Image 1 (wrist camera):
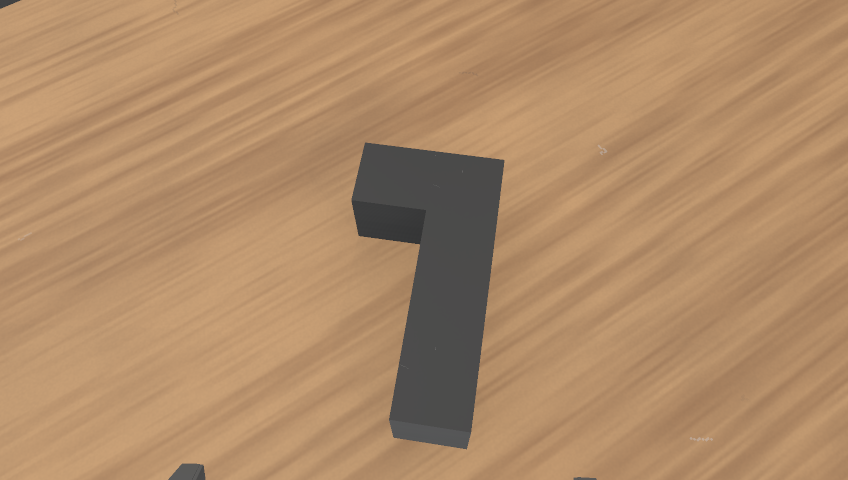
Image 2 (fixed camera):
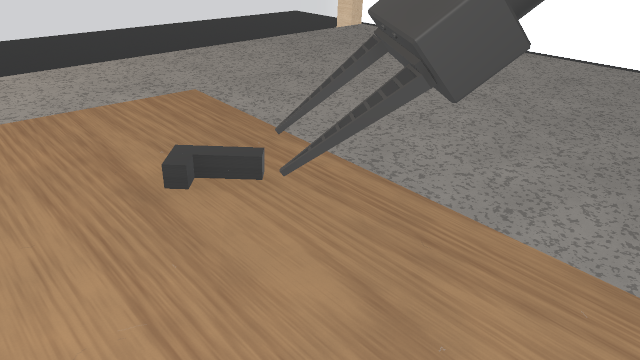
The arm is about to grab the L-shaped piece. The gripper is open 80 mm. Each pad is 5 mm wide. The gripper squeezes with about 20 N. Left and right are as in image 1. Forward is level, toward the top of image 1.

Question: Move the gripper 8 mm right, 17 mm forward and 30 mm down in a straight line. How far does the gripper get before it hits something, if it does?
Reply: About 29 mm
